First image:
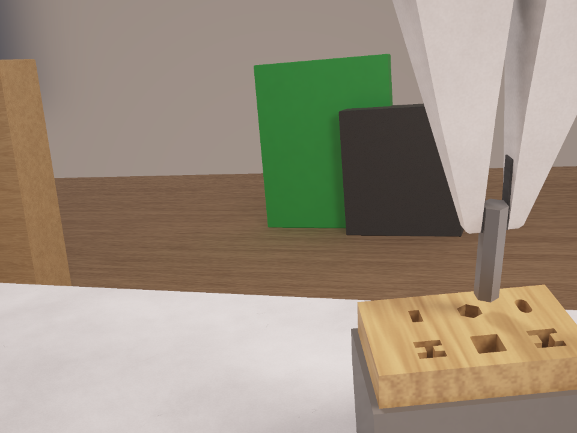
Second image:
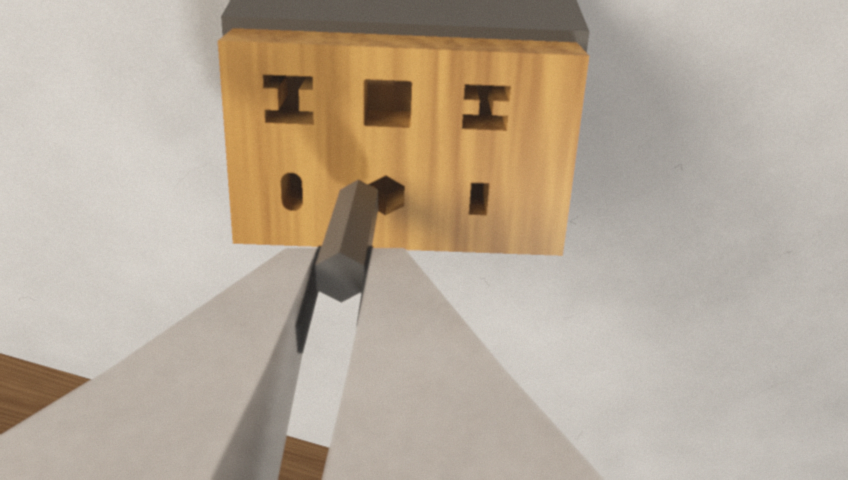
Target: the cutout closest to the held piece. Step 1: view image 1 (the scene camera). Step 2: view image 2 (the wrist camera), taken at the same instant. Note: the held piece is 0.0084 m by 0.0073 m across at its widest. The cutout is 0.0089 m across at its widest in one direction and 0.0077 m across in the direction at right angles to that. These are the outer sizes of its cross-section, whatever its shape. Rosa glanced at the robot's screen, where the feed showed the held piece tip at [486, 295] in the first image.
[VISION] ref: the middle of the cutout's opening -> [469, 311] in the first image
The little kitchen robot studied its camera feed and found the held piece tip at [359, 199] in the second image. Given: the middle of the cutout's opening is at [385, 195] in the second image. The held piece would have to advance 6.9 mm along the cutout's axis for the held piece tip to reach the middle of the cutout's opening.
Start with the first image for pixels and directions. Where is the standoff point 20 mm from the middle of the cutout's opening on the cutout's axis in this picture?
[472, 260]
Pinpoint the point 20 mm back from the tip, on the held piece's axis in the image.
[491, 245]
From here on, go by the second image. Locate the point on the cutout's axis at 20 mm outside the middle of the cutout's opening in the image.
[380, 237]
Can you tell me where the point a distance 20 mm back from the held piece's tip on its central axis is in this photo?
[349, 239]
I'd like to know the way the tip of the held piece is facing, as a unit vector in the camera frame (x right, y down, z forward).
[0.00, -0.39, 0.92]
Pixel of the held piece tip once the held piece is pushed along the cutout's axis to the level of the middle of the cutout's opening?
[361, 186]
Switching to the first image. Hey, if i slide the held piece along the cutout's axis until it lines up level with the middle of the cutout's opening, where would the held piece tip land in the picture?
[484, 312]
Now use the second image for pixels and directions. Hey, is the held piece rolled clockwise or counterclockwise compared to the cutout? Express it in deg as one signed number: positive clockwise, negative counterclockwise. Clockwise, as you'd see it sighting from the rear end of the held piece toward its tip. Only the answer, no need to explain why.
-2
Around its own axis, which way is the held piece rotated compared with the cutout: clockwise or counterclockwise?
Counterclockwise
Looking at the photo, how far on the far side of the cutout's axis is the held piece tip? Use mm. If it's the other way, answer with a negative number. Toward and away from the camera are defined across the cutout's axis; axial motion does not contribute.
-1.0
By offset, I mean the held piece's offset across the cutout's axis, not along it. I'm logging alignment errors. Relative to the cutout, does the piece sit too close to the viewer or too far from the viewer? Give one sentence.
It sits too close to the viewer.
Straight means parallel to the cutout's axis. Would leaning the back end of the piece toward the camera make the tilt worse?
Yes
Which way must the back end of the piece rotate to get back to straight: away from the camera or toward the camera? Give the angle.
Away from the camera, 3°
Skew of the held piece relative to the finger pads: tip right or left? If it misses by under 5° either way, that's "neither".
neither
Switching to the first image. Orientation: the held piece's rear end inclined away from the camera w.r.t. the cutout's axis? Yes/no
No
